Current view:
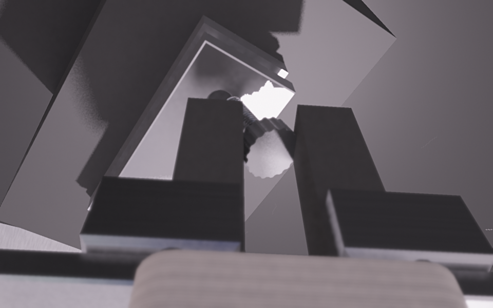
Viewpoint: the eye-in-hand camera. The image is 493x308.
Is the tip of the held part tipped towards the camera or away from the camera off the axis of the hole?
Towards

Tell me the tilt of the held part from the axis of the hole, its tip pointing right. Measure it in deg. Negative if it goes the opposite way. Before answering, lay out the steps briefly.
Tip at [231, 105]
20 mm back along its center line: [263, 142]
If it were straight, that would be at [237, 144]
The difference has a component of 26.4 px right
At about 4.05 px/mm, that's 26.4 / 4.05 = 6.5 mm
Its rear end leans asin(6.5 / 20) = 19° that way, so its tip points left
=> -19

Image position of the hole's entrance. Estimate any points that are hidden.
[220, 102]

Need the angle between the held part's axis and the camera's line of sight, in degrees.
37°

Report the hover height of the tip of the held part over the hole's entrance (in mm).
2.8 mm

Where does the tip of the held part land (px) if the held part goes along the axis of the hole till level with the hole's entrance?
[231, 100]

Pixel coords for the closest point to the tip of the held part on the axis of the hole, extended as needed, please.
[220, 107]
